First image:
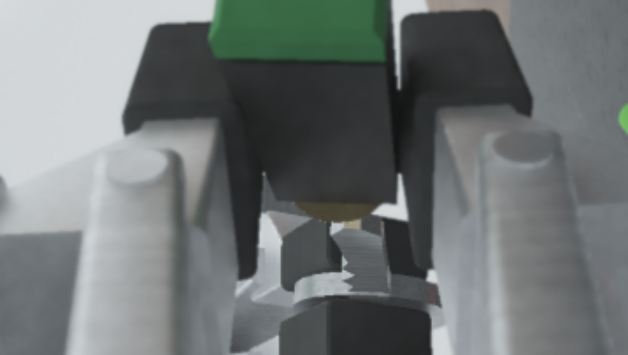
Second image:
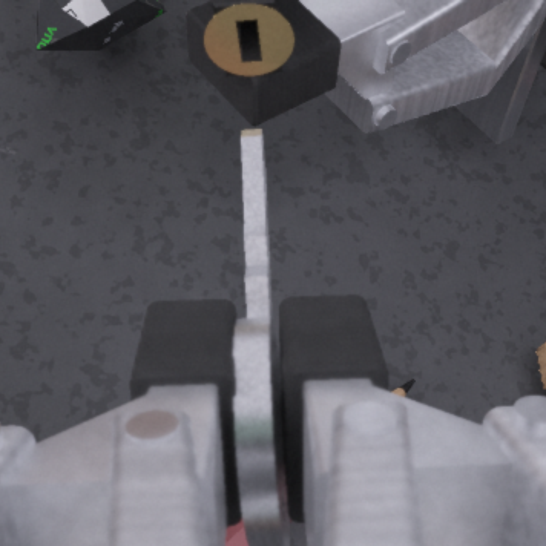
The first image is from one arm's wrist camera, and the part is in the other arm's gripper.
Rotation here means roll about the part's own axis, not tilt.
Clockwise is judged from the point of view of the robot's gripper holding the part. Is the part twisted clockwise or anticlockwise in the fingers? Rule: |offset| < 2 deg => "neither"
anticlockwise

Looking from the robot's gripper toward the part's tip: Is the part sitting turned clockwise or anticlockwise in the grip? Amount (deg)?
5 deg anticlockwise

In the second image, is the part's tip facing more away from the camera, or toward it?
away
